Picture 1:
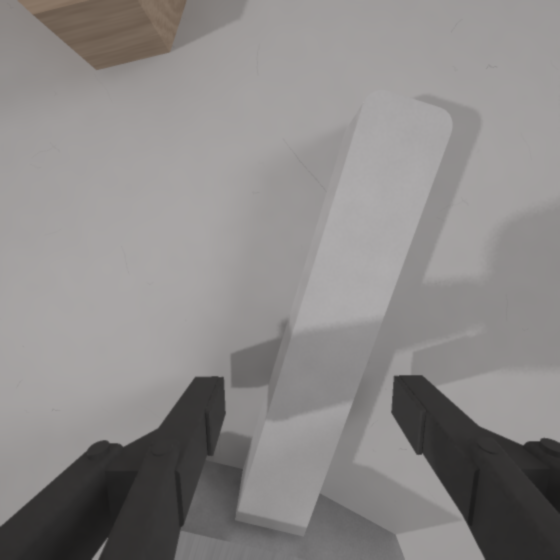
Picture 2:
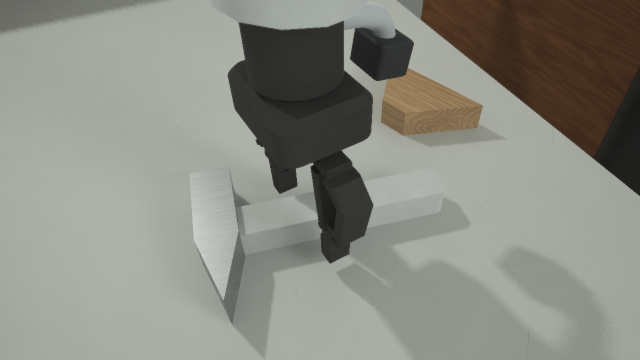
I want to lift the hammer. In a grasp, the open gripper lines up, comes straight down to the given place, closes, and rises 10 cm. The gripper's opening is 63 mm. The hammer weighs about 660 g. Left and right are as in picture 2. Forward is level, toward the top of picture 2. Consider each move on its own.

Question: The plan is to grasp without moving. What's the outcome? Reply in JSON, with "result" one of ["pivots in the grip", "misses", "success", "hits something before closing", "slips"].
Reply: {"result": "pivots in the grip"}

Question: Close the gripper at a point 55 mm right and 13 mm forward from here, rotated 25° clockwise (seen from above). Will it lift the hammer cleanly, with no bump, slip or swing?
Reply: No

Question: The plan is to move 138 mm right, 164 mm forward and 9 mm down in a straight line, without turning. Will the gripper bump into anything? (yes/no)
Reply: yes
